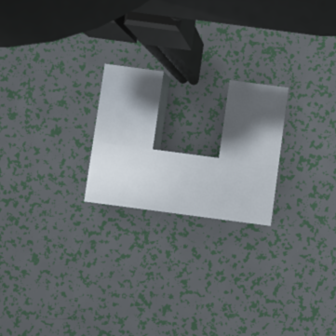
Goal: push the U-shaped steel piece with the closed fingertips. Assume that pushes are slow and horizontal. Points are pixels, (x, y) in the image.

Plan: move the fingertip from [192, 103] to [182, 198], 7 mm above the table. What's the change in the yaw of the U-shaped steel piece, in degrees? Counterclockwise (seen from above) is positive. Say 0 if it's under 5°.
0
